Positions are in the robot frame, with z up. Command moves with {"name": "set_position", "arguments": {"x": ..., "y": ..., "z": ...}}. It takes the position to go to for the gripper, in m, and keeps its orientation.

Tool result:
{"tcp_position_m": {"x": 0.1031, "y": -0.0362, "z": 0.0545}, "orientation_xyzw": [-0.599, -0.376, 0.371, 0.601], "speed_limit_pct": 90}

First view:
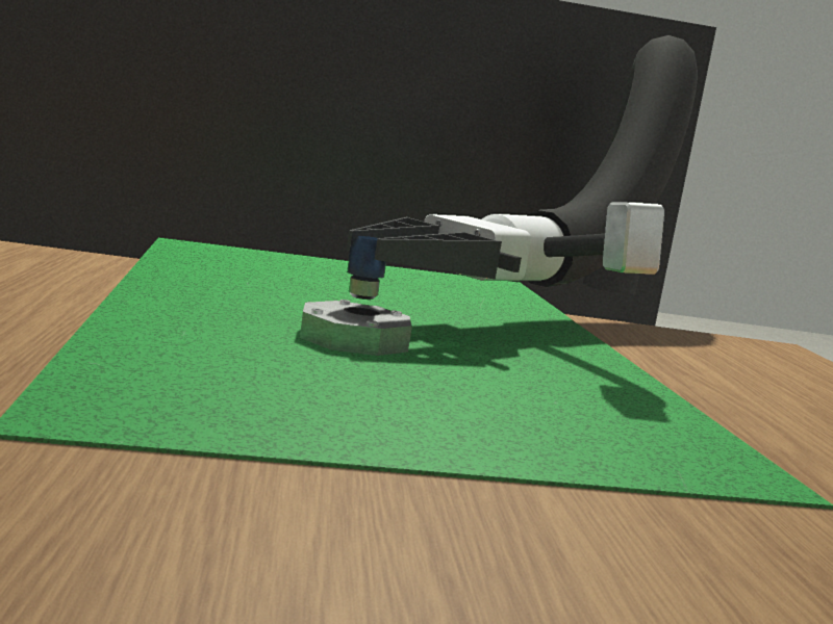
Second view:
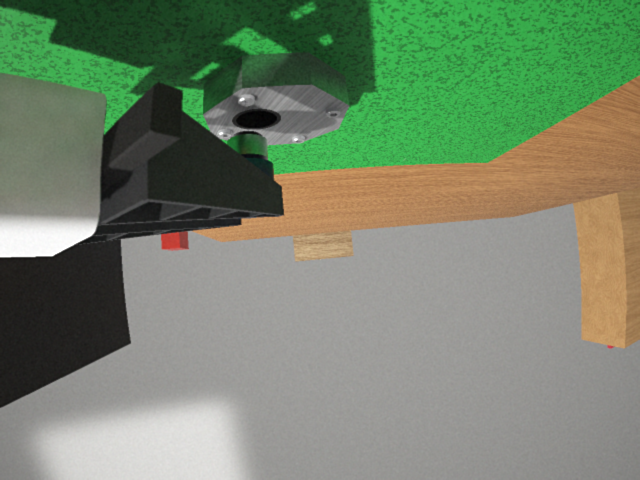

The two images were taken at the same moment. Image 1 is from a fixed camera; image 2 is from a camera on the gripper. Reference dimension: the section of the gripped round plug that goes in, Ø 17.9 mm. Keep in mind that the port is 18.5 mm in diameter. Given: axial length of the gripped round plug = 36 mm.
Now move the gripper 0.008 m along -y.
{"name": "set_position", "arguments": {"x": 0.1031, "y": -0.0442, "z": 0.0545}}
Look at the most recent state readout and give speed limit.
90%
